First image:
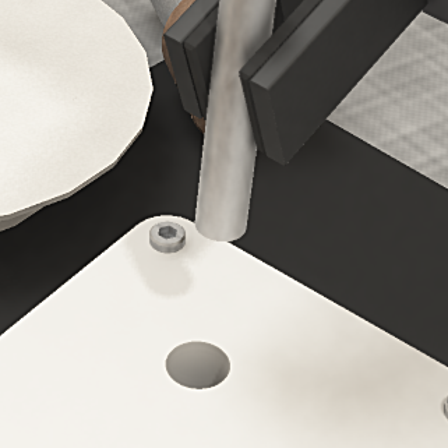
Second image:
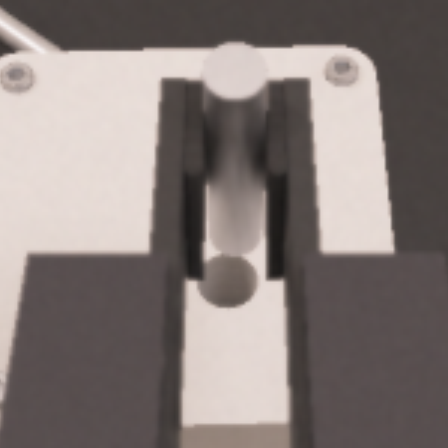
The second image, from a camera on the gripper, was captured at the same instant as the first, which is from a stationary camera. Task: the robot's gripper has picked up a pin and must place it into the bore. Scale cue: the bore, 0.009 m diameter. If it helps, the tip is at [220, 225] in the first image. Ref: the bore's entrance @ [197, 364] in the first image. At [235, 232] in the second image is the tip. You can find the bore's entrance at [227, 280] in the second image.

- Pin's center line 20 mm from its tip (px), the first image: [235, 102]
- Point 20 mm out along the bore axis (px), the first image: [202, 260]
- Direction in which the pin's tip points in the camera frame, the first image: [-0.04, 0.81, 0.59]
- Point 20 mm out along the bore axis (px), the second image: [226, 207]
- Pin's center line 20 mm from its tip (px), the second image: [235, 158]
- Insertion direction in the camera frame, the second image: [0.00, 0.54, 0.84]
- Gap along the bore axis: 22.1 mm
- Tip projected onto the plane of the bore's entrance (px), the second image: [235, 311]
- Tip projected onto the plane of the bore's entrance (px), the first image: [214, 341]
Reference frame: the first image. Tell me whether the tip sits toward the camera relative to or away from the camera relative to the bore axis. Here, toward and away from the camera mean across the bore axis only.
Away
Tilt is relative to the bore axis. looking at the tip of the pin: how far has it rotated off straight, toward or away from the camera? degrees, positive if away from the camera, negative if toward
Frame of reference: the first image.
-4°
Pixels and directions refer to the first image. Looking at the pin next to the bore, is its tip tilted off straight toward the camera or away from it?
Its tip is tilted off toward the camera.
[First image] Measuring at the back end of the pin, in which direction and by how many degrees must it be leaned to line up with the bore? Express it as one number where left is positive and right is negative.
+3°
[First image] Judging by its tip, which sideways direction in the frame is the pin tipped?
Left
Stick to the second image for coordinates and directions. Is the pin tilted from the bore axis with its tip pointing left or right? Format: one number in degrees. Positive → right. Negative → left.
0
